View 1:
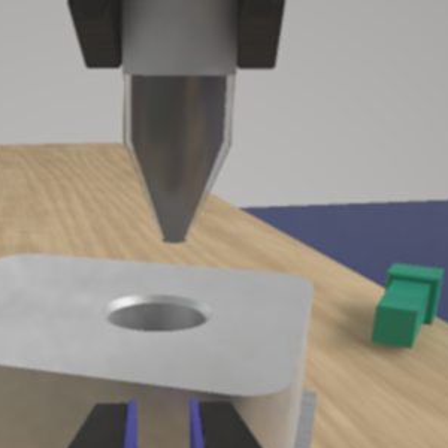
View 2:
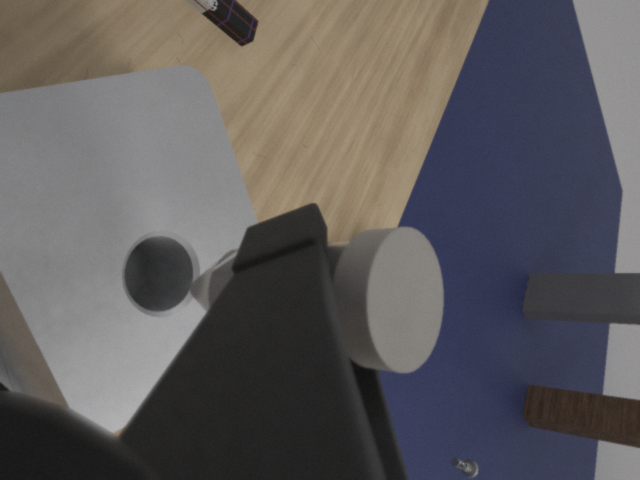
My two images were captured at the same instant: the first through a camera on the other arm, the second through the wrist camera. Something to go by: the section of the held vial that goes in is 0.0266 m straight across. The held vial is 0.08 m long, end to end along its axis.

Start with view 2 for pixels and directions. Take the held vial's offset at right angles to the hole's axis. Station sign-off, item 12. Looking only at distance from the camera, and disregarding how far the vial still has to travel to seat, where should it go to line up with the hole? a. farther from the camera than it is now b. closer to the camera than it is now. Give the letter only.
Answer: b
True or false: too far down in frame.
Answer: True
